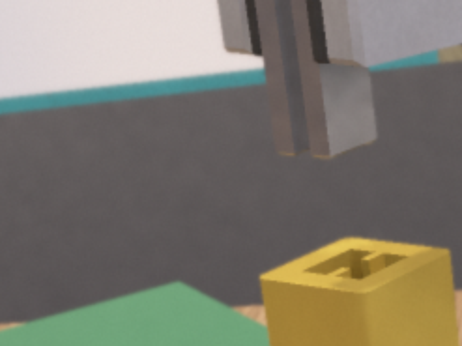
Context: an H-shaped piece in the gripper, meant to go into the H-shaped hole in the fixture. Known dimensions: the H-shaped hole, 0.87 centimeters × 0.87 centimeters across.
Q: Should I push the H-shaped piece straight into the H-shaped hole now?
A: Not yet. Shift the H-shaped piece 1 mm to the right and 6 mm further from the camera. Then slide it straight in.
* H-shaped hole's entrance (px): [355, 263]
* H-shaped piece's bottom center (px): [327, 148]
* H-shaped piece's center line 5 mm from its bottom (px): [321, 101]
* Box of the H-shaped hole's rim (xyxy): [302, 249, 408, 278]
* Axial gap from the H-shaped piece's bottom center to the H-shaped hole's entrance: 15 mm
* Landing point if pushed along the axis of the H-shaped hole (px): [344, 282]
